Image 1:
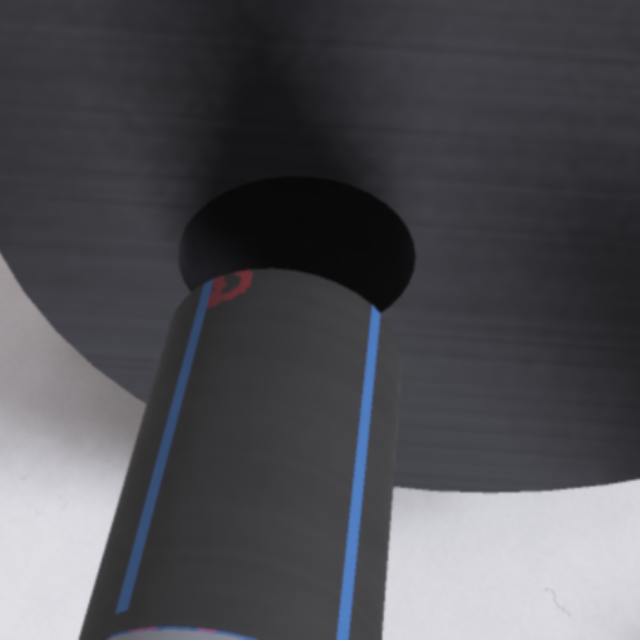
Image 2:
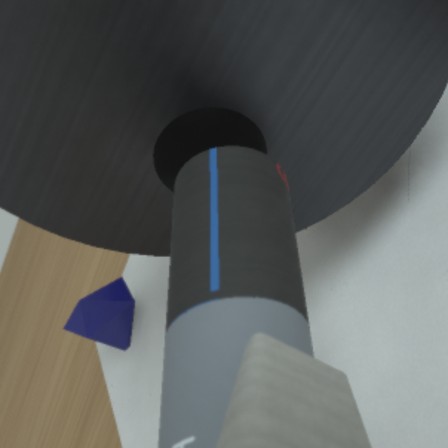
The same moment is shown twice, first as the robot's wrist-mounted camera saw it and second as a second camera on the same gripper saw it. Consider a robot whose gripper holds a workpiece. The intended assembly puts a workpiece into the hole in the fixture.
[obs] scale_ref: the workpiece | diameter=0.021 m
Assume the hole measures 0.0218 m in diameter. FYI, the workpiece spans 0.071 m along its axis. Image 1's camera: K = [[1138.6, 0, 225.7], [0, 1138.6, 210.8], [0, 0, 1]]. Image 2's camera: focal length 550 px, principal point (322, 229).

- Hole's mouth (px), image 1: (296, 262)
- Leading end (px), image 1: (284, 352)
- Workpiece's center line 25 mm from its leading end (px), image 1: (238, 604)
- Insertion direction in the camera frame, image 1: [0.05, -0.71, 0.71]
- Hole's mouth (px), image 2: (211, 157)
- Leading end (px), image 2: (232, 189)
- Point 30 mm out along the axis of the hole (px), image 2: (236, 265)
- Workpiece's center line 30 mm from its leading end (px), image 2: (238, 322)
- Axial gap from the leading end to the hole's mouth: 7.7 mm
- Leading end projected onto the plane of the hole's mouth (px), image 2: (226, 166)
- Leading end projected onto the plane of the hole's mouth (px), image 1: (284, 287)
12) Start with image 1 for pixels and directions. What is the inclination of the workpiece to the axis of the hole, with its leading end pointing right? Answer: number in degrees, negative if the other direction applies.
7.1
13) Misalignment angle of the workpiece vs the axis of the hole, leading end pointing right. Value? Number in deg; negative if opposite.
7.1
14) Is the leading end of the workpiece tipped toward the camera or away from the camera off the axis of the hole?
Away
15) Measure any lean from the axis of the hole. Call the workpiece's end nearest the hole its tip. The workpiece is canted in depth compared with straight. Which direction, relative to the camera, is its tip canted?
Away from the camera
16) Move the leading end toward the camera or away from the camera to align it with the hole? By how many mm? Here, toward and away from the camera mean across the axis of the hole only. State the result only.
Toward, 3.5 mm
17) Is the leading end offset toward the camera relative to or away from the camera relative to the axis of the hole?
Away
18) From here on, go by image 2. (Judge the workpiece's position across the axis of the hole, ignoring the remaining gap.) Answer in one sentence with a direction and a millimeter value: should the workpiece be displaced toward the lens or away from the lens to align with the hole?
It should be displaced 2.8 mm toward the lens.
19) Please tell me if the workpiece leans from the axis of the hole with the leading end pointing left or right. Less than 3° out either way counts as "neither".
Right
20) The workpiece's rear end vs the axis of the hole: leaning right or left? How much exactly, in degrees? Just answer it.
Left, 7.8°
